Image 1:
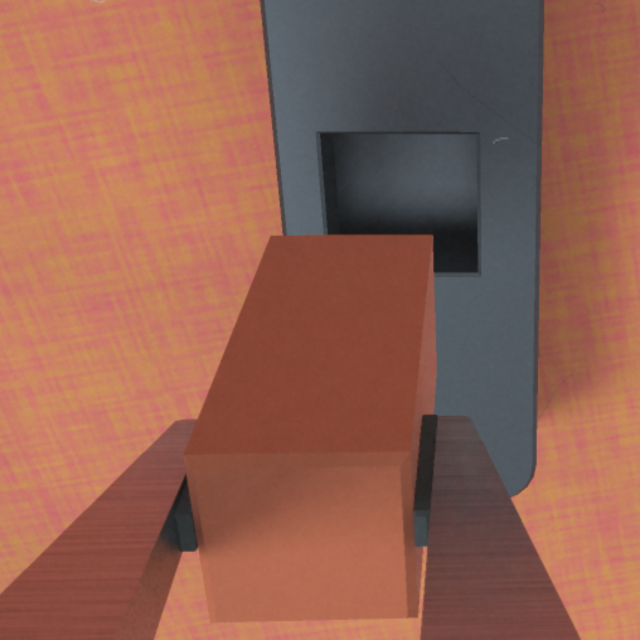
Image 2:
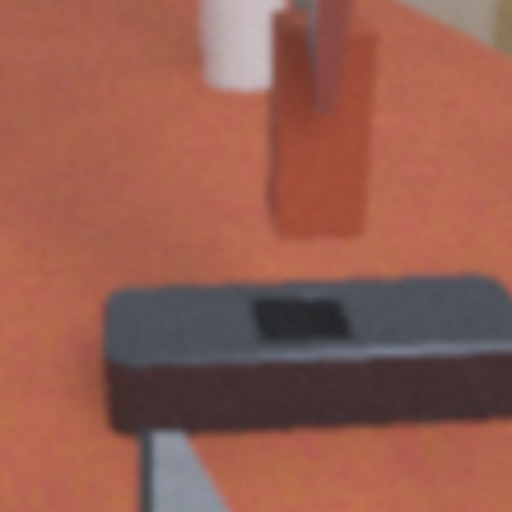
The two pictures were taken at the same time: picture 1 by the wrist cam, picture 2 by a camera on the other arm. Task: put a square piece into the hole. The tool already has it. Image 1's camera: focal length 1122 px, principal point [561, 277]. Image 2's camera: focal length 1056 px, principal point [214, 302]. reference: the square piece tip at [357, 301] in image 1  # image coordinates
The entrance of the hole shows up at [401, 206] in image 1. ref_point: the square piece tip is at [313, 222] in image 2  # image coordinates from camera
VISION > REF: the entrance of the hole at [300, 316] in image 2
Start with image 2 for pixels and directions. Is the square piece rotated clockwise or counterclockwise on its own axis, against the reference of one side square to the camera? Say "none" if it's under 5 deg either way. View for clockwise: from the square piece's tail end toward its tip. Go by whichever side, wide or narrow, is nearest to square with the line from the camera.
Counterclockwise
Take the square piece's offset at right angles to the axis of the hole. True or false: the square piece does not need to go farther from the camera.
False
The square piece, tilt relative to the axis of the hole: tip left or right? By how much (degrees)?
0.4 deg left
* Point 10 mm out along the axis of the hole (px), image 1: [397, 232]
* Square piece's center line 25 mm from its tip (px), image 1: [336, 402]
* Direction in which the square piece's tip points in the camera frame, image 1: [-0.06, -0.46, 0.88]
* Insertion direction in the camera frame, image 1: [-0.06, -0.46, 0.89]
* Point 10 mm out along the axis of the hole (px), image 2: [301, 283]
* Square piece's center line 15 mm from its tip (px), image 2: [316, 165]
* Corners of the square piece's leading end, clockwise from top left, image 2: [269, 208], [344, 206], [359, 237], [279, 239]
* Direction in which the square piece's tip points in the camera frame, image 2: [0.00, 0.88, 0.47]
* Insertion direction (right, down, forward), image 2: [0.01, 0.88, 0.47]
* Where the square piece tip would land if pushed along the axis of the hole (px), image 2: [309, 324]
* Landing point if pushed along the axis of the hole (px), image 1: [376, 216]
